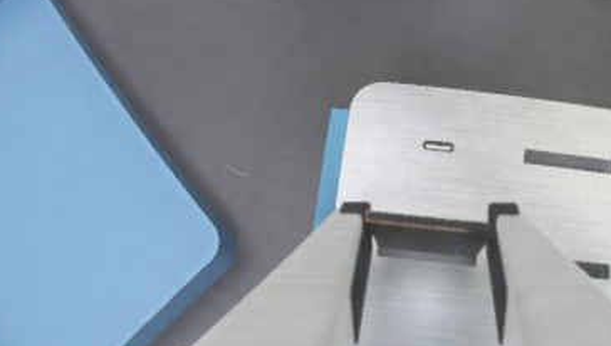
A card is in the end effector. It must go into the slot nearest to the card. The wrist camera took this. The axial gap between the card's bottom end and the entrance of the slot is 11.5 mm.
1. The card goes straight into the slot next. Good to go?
Yes. It's lined up and straight, so push it straight in.

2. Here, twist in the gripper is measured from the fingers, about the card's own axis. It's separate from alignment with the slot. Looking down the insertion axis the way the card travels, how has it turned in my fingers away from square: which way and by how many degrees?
Clockwise, 6 degrees

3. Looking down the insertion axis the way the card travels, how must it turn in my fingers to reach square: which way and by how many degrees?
Counterclockwise, 6 degrees

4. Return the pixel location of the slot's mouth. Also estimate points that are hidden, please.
[427, 253]

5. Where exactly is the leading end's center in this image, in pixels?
[427, 247]

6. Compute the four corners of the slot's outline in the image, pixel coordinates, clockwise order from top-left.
[378, 240], [477, 250], [475, 266], [376, 256]

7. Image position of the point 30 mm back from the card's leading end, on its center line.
[429, 223]

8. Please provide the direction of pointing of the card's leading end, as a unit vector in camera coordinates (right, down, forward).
[-0.02, 0.18, 0.98]

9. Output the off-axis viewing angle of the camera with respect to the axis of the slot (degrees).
8°

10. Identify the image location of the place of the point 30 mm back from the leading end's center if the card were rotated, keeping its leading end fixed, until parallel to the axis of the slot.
[429, 223]

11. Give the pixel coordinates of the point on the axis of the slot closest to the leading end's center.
[427, 246]
